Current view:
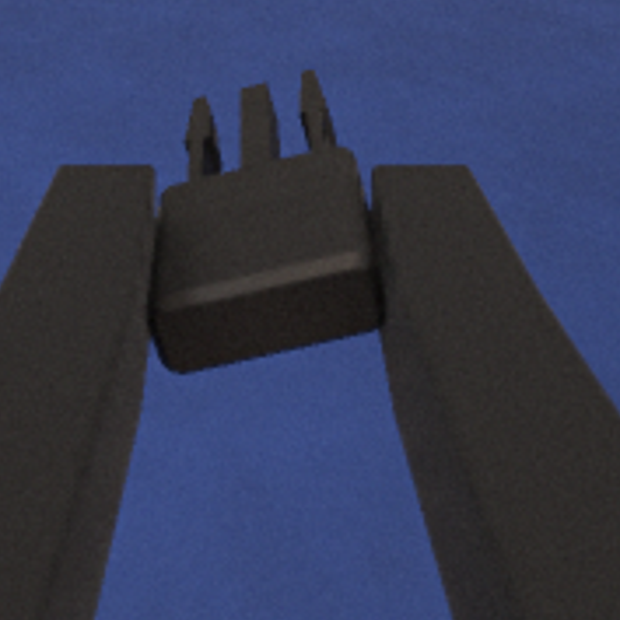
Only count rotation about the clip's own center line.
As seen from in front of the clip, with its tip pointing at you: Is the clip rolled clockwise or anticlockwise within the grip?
Clockwise
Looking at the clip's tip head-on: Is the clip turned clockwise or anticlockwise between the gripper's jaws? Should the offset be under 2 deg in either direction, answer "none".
Clockwise
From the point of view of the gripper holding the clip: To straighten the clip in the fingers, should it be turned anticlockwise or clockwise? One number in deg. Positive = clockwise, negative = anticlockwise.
15.2
